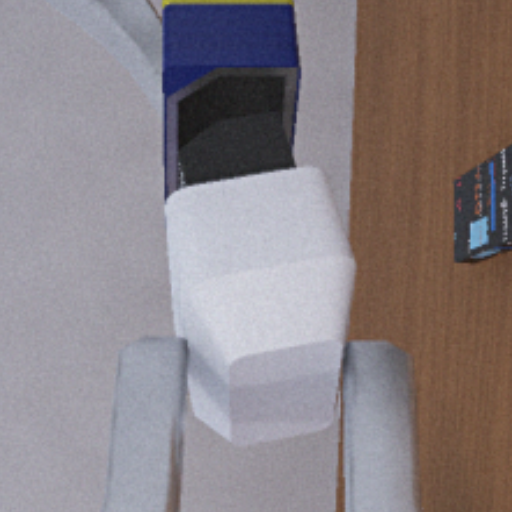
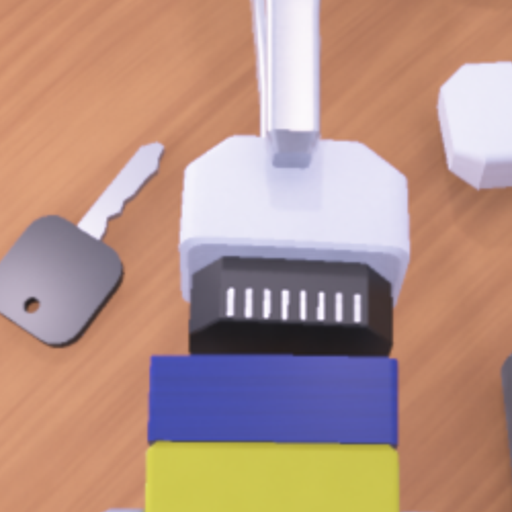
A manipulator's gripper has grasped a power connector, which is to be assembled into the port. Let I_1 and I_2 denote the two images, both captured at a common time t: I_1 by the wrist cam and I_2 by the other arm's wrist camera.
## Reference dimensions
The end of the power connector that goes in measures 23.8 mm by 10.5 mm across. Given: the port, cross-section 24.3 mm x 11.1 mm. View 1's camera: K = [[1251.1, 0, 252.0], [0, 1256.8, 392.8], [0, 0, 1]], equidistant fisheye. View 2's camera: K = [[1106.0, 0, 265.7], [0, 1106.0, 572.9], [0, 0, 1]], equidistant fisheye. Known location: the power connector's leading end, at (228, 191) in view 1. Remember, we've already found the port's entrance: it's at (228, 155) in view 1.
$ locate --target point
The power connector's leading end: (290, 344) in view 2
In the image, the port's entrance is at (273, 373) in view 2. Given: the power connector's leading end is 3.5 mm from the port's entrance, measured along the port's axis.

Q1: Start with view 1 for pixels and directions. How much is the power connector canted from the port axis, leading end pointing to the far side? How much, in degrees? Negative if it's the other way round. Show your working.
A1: If it were straight, the power connector would be seen about 50° from end-on
It's seen about 52° from end-on
Its back end leans 52 - 50 = 2° to the far side, so its leading end points to the near side
Answer: -2

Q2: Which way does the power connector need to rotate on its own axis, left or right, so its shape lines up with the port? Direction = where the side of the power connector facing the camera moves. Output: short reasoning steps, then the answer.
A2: Across its leading end, its midline runs from (180, 199) to (275, 183)
Matched to the port, that would run from (180, 198) to (275, 184)
So it's rolled about 2° left
Answer: right

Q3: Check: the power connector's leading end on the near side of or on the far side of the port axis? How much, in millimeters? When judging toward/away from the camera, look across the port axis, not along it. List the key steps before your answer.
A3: View 1: leading end at (228, 191), port at (228, 155)
View 2: leading end at (290, 344), port at (273, 373)
Let g be the gap along the axis, d the offset away from view 1's camera, and s the offset to the right in view 1
s ≈ -0.2 mm
In view 1 it looks 3.9 mm out along the axis: 0.74 g + 0.67 d = 3.9
In view 2 it looks 1.9 mm across the axis (right is positive): 1.0 d - 0.06 s = 1.9
Solving: g = 3.6 mm, d = 1.9 mm
Answer: far side, 1.9 mm

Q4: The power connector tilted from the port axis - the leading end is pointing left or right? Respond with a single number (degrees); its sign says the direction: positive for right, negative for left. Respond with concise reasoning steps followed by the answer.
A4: Leading end at (228, 191)
20 mm back along its center line: (270, 344)
If it were straight, that would be at (235, 345)
The difference has a component of 34.4 px right
At about 10.05 px/mm, that's 34.4 / 10.05 = 3.4 mm
Its back end leans asin(3.4 / 20) = 10° that way, so its leading end points left
Answer: -10
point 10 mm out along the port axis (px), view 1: (231, 226)
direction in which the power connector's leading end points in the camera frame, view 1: [-0.22, -0.85, 0.49]
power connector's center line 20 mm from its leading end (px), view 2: (293, 202)
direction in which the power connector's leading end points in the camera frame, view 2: [-0.03, 0.96, -0.27]
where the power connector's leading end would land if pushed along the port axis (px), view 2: (290, 373)
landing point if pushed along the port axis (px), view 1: (227, 166)

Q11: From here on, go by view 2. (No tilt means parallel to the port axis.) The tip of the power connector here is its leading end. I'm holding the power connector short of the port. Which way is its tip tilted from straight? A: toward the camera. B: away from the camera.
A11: A

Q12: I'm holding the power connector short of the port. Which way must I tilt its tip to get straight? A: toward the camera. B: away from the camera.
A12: B

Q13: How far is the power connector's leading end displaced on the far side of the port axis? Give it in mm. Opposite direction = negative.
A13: -0.1
